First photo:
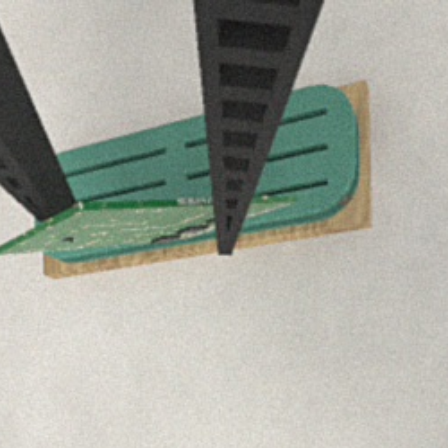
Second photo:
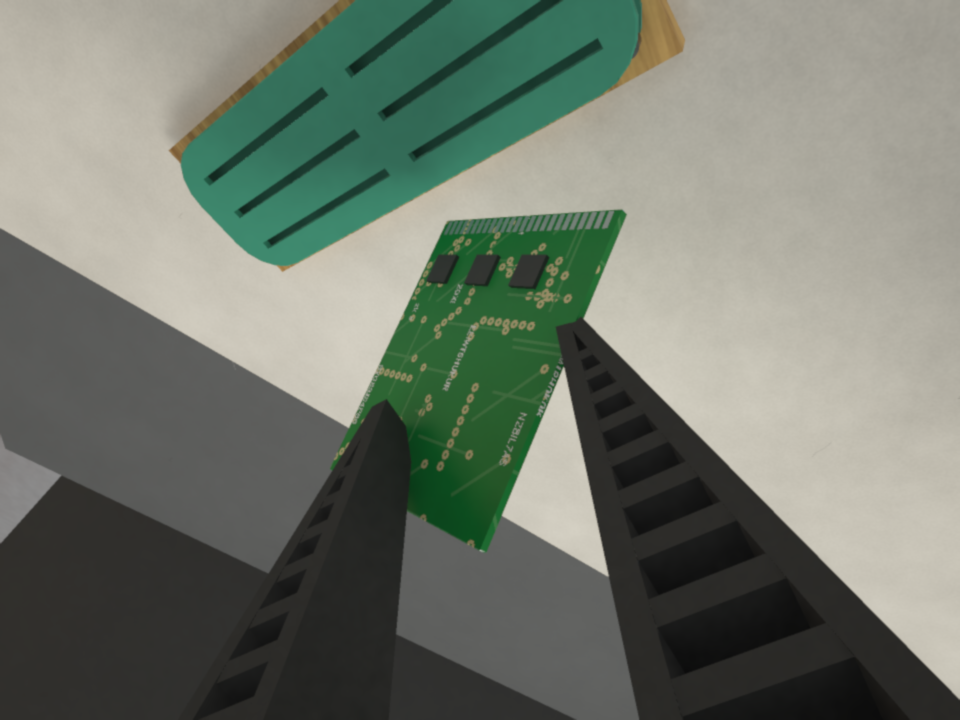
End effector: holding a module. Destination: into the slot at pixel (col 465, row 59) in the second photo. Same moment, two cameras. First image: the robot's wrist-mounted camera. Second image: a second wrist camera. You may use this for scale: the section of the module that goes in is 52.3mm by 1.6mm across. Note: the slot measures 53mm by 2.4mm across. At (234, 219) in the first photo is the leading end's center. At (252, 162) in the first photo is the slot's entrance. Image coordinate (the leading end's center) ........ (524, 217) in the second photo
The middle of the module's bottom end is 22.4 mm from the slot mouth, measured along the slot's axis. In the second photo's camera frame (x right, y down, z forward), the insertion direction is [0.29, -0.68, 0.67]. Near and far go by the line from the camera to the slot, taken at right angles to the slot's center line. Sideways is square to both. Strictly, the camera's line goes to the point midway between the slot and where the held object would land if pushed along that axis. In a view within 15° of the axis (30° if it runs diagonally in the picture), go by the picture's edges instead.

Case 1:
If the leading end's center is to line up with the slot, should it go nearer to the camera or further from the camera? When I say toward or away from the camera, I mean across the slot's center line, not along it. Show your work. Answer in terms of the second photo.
The second photo: leading end at (524, 217), slot at (465, 59)
The first photo: leading end at (234, 219), slot at (252, 162)
Let g be the gap along the axis, d the offset away from the second photo's camera, and s the offset to the right in the second photo
s ≈ 27.5 mm
In the second photo it looks 14.2 mm out along the axis: 0.46 g + 0.87 d - 0.17 s = 14.2
In the first photo it looks -14.6 mm across the axis (right is positive): -0.99 d - 0.17 s = -14.6
Solving: g = 22.1 mm, d = 10.0 mm
Answer: nearer
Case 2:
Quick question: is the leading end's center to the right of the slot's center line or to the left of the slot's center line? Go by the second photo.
right
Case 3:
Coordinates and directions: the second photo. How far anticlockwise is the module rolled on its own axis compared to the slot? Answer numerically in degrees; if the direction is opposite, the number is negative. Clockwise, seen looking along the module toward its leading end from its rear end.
-1
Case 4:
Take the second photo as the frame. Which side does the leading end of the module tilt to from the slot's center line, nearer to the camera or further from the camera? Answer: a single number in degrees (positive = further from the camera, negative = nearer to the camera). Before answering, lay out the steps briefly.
If it were straight, the module would be seen about 35° from end-on
It's seen about 67° from end-on
Its rear end leans 67 - 35 = 32° further from the camera, so its leading end points nearer to the camera
Answer: -32
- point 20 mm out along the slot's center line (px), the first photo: (227, 131)
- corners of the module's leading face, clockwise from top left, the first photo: (184, 233), (295, 196), (296, 202), (185, 238)
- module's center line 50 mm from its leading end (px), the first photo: (84, 229)
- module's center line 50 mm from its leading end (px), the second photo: (425, 438)
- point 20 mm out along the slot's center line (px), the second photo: (433, 98)
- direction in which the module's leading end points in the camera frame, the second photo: [0.40, -0.90, 0.18]
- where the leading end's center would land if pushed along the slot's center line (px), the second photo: (547, 165)
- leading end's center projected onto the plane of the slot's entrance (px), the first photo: (262, 245)
